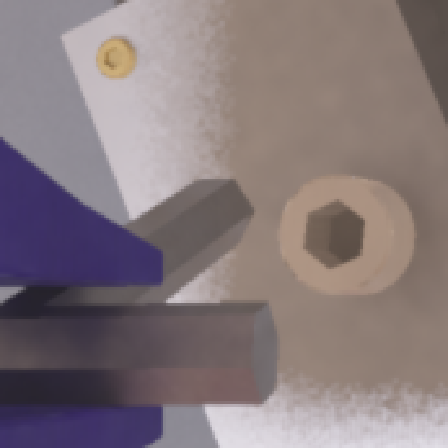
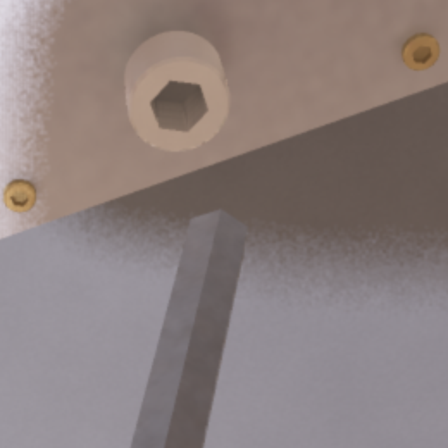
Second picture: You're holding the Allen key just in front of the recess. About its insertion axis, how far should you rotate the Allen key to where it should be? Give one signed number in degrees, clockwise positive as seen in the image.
-23°
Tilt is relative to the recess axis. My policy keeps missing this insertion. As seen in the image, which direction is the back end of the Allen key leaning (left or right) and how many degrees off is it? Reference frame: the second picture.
Left, 15 degrees
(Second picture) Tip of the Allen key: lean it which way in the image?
Left
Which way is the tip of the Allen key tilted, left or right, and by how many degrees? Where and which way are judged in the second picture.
Right, 15 degrees
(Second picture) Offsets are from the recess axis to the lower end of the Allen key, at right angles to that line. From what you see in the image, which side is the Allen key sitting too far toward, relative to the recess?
The right
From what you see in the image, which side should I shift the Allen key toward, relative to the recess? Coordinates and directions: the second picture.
The left
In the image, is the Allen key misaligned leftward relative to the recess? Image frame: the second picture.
No
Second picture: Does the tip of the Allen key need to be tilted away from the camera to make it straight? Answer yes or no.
yes
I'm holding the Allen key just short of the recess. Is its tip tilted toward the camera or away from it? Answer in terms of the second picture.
Toward the camera.
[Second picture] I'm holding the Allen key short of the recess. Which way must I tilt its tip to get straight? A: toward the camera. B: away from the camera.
B
